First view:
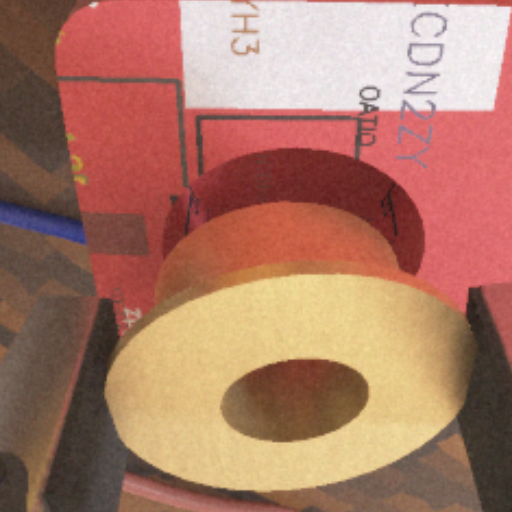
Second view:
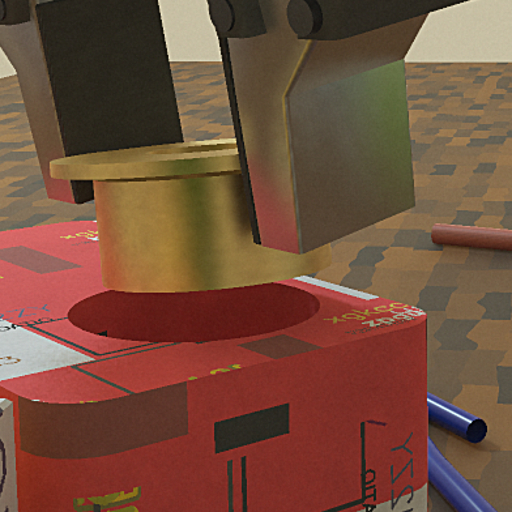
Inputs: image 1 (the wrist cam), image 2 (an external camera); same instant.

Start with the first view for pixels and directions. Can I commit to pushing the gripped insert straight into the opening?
No. Tilt the gripped insert's back end 6.2 degrees left, pivoting on its leading end. Move the gripped insert 2.2 mm right and 2.7 mm to the near side. Then push it straight in.
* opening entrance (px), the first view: [293, 253]
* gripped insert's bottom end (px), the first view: [278, 294]
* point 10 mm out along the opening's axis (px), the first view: [295, 307]
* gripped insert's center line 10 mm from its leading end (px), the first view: [287, 351]
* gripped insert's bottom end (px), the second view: [218, 272]
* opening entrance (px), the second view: [195, 307]
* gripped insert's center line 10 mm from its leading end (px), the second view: [212, 203]
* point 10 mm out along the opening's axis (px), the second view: [193, 240]
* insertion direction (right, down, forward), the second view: [0.01, 0.99, 0.14]
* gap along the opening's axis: 5.2 mm
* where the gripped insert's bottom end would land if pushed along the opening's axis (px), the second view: [219, 307]
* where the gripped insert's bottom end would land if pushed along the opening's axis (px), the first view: [278, 267]
